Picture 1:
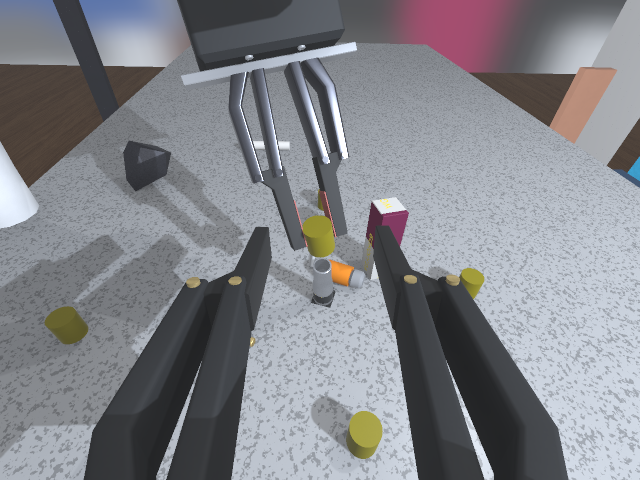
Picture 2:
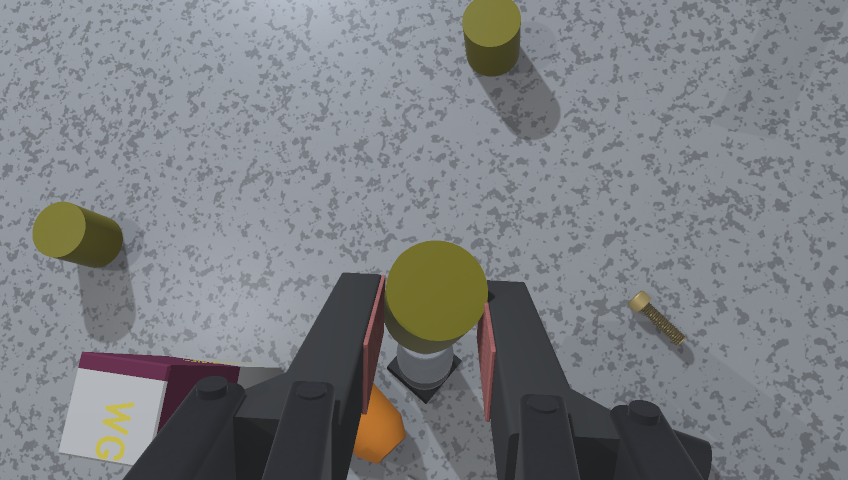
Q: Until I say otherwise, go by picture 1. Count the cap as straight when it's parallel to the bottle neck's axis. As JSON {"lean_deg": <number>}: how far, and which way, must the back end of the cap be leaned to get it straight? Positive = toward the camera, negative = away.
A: {"lean_deg": 1.5}
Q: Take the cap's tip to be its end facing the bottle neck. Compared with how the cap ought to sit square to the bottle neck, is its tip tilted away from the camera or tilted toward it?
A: Toward it
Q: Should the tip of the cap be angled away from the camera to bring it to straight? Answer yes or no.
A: yes
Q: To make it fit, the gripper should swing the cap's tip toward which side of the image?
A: Left
